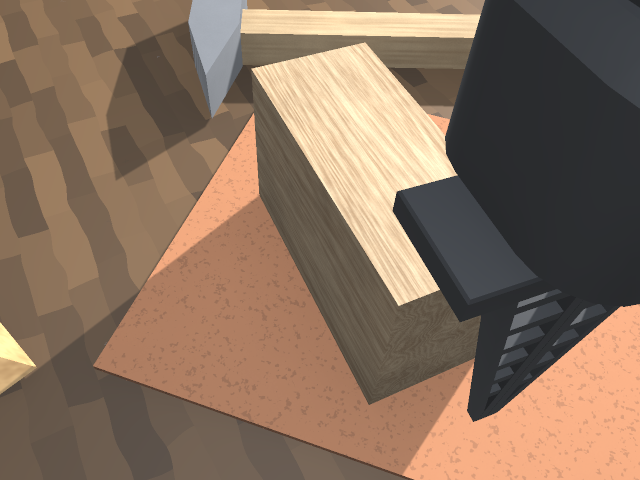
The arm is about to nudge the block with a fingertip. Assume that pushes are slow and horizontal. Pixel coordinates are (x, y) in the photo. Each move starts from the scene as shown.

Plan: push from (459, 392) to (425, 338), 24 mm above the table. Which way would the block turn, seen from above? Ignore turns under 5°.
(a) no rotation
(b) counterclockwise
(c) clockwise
a

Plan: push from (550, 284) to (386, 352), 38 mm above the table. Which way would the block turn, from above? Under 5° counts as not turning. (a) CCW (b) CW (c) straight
b

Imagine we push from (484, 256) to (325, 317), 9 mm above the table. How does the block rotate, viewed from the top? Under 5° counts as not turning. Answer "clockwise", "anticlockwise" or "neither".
clockwise

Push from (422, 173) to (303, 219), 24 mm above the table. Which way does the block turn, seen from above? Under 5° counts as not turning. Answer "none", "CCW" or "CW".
CCW

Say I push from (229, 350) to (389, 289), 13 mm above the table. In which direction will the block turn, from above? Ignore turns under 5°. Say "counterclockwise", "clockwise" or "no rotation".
counterclockwise

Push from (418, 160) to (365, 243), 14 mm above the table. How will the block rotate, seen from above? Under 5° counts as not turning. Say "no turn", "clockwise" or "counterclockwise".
counterclockwise
